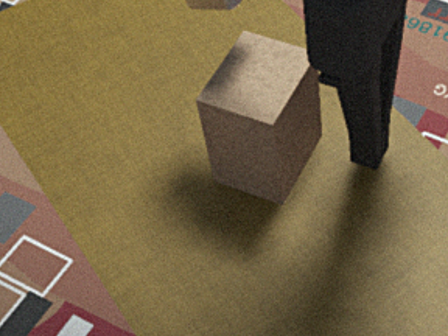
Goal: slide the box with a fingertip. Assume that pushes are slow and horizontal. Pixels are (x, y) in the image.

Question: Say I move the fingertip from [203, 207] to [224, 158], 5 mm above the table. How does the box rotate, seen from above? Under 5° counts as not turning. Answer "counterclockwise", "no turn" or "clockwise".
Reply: clockwise

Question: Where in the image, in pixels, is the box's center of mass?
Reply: [263, 118]
